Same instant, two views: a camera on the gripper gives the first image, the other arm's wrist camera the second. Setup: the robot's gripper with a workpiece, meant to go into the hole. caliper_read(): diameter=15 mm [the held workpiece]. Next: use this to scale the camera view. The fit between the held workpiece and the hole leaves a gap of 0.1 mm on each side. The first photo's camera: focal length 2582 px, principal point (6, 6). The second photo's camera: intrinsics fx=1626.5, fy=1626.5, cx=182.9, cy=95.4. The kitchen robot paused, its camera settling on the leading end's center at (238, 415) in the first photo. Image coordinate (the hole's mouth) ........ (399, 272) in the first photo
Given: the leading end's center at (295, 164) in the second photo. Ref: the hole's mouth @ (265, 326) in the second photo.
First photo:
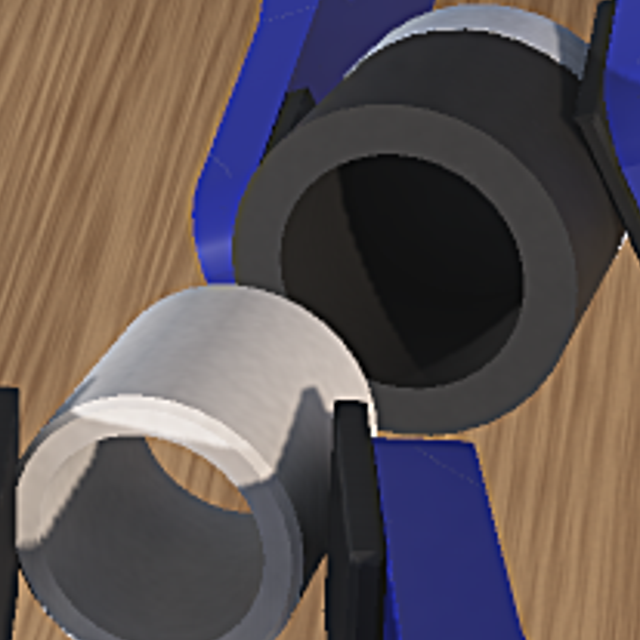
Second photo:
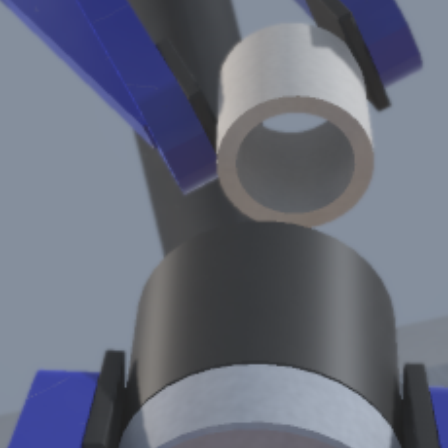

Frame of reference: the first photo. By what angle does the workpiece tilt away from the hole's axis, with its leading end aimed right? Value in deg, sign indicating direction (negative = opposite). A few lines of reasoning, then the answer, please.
Leading end at (238, 415)
10 mm back along its center line: (182, 496)
If it were straight, that would be at (175, 494)
The difference has a component of 7.1 px right
At about 19.24 px/mm, that's 7.1 / 19.24 = 0.4 mm
Its rear end leans asin(0.4 / 10) = 2° that way, so its leading end points left
Final answer: -2

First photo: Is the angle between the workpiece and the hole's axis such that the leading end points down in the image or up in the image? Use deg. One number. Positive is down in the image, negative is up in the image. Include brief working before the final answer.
Leading end at (238, 415)
10 mm back along its center line: (182, 496)
If it were straight, that would be at (175, 494)
The difference has a component of 0.2 px down in the image
At about 18.06 px/mm, that's 0.2 / 18.06 = 0.0 mm
Its rear end leans asin(0.0 / 10) = 0° that way
Final answer: 0

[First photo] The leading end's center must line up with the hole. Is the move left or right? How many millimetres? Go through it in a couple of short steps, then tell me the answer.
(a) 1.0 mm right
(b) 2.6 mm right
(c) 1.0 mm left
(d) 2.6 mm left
Leading end at (238, 415), hole at (399, 272)
Gap along the axis ≈ 23.4 mm
Pushed straight in, it lands at (358, 265)
Its miss has a component of 41.5 px left
Scale that way ≈ 16.09 px/mm
Offset = 41.5 / 16.09 = 2.6 mm
Final answer: b
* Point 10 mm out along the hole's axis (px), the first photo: (354, 332)
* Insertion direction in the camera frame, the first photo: [0.39, -0.26, 0.88]
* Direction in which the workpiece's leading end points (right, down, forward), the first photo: [0.36, -0.26, 0.90]
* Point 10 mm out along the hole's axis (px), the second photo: (267, 255)
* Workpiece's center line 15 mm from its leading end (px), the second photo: (291, 86)
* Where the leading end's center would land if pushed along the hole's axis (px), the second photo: (293, 317)
